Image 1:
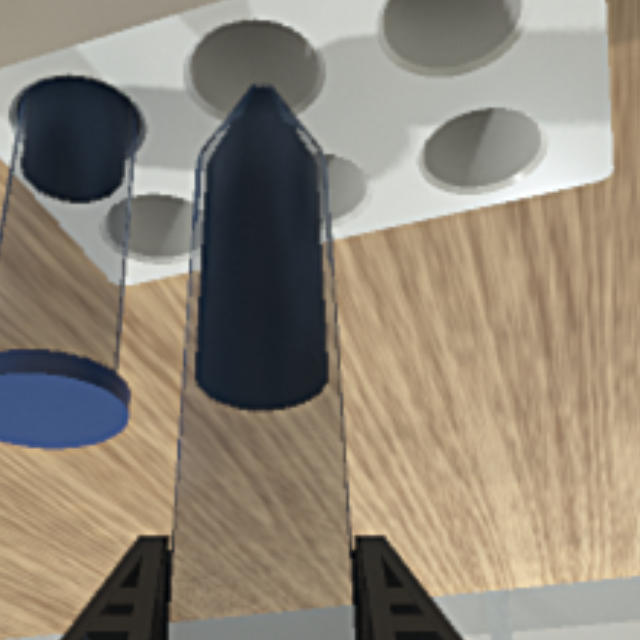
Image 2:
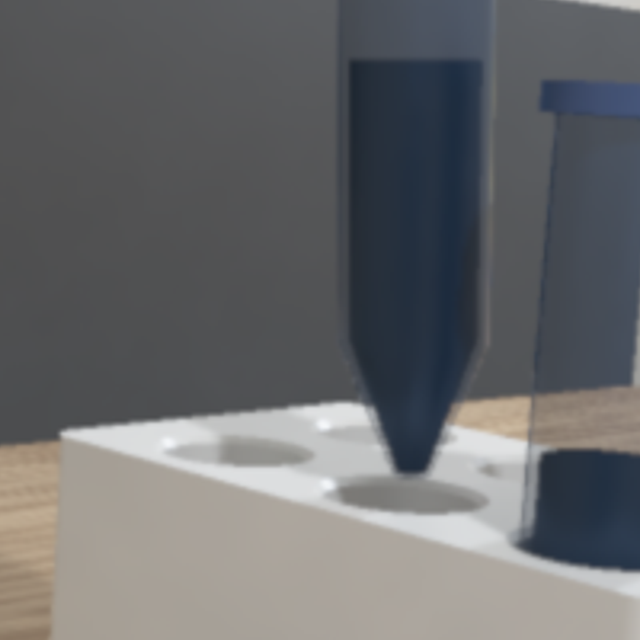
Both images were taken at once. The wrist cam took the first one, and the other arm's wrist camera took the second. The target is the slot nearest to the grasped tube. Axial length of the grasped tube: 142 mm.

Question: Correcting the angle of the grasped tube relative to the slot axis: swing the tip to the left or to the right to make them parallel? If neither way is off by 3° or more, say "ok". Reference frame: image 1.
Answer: ok
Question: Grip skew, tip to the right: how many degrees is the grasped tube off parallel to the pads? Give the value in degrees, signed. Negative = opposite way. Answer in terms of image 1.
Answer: 0
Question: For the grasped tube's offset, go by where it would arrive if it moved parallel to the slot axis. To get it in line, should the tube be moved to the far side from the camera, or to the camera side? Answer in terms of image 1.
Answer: To the camera side, 2.8 mm.
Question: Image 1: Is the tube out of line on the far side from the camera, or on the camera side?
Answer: On the far side from the camera, 2.8 mm.
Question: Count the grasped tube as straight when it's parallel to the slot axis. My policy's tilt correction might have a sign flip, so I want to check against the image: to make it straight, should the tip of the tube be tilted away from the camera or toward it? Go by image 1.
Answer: The tip should be tilted toward the camera.
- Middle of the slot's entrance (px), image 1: [254, 76]
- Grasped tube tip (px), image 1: [261, 94]
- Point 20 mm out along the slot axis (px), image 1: [255, 139]
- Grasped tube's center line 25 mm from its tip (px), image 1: [261, 169]
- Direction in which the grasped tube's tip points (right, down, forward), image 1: [0.00, -0.79, 0.62]
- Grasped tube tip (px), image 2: [411, 475]
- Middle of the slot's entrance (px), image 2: [401, 494]
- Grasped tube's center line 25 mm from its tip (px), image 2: [412, 346]
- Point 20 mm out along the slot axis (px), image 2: [409, 390]
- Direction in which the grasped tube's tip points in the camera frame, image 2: [0.00, 0.98, 0.19]
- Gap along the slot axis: 3.3 mm
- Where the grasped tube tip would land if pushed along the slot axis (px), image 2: [410, 491]
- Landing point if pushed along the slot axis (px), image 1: [261, 84]
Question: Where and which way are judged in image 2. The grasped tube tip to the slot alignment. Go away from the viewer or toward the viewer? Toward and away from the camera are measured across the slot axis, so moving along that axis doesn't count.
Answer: Toward
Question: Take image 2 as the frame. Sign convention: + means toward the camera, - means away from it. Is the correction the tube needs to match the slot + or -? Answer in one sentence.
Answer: The correction is +.
